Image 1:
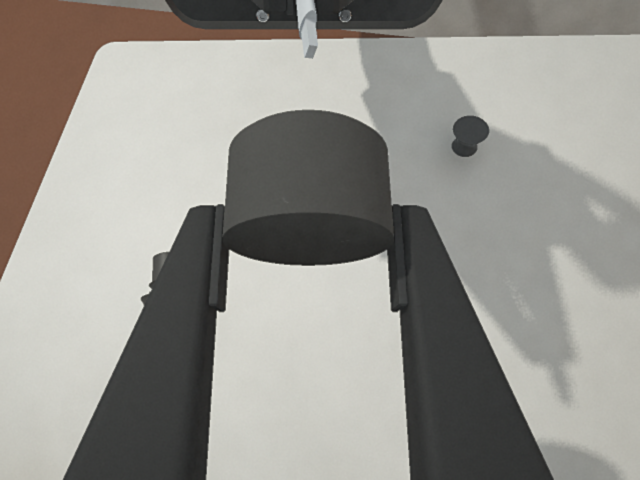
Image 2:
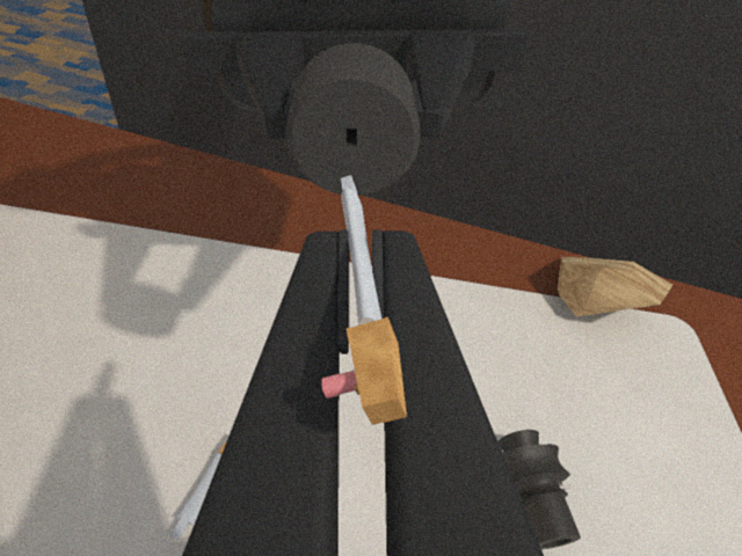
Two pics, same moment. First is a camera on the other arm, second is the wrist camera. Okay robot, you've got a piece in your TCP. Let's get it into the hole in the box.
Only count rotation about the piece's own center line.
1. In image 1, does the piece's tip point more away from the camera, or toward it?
Toward
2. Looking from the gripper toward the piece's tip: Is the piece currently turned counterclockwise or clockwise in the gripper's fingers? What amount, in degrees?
Counterclockwise, 16°
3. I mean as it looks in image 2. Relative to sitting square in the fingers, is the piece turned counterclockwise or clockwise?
Counterclockwise
